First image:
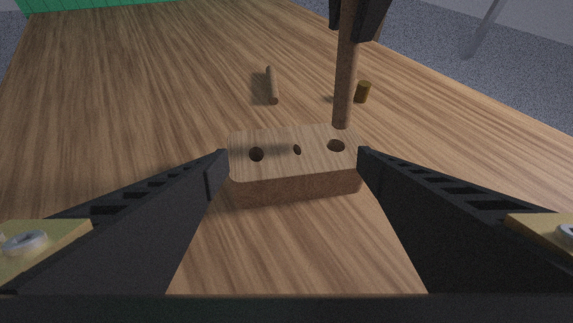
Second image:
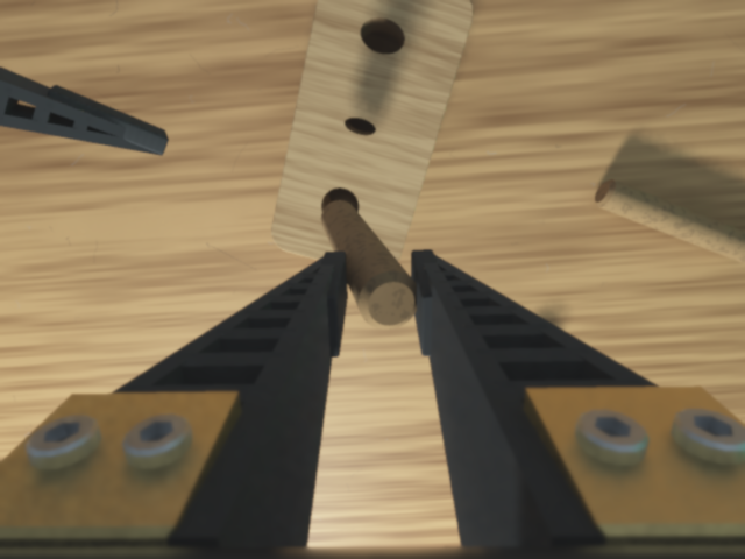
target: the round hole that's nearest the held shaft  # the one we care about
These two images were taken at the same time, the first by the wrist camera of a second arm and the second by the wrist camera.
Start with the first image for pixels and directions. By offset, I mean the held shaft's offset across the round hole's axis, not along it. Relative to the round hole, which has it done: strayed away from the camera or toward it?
away
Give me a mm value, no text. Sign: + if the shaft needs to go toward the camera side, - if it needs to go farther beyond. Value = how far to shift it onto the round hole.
1.0
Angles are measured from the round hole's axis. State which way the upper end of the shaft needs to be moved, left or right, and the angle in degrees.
Right, 8 degrees
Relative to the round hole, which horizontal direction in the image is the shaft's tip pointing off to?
Right
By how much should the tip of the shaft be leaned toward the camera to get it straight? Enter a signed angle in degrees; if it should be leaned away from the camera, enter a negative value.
-9°
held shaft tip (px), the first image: (340, 126)
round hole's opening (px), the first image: (335, 145)
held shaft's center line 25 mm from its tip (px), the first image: (343, 98)
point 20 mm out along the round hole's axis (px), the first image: (340, 128)
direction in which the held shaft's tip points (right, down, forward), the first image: [0.04, 0.81, 0.59]
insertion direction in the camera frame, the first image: [-0.04, 0.68, 0.73]
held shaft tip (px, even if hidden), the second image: (338, 217)
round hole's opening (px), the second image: (340, 206)
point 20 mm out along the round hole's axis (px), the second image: (336, 216)
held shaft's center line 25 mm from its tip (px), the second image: (347, 232)
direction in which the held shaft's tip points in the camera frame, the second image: [-0.19, -0.34, 0.92]
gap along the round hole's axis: 20.9 mm
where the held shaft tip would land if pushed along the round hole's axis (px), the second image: (342, 207)
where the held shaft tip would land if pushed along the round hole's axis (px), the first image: (335, 144)
